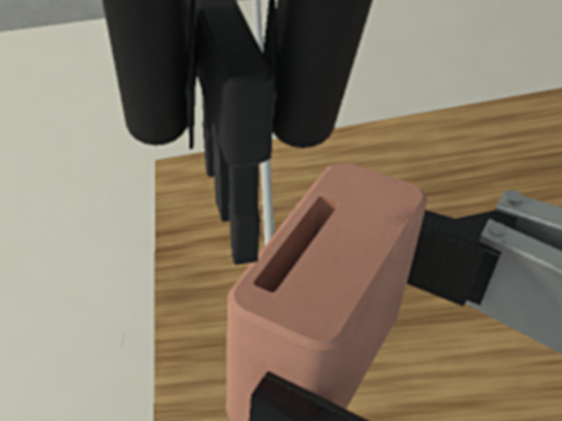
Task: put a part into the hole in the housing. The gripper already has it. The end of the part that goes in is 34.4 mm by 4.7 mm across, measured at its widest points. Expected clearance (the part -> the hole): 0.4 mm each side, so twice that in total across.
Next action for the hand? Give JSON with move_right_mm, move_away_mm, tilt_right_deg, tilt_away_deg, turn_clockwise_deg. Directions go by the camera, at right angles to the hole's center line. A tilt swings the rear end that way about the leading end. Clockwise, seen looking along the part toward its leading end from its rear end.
{"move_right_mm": 15.2, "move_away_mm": 14.5, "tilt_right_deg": 2, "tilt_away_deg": -1, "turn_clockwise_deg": 42}
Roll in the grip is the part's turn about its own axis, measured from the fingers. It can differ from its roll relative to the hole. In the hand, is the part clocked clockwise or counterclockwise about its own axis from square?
counterclockwise
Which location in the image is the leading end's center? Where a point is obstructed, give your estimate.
[230, 211]
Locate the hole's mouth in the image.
[298, 241]
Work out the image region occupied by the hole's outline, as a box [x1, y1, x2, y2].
[251, 195, 340, 293]
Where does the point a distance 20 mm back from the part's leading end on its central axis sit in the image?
[227, 130]
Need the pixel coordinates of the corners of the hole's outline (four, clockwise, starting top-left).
[319, 195], [340, 202], [274, 293], [251, 284]
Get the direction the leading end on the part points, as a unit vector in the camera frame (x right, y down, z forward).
[0.08, 0.74, 0.67]
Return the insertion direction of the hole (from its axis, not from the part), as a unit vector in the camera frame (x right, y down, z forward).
[0.06, 0.73, 0.68]
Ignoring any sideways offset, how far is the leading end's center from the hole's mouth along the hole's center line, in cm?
2.12 cm
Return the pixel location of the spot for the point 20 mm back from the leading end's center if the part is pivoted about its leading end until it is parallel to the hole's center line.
[231, 131]
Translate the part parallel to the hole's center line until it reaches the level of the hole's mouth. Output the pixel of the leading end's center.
[229, 281]
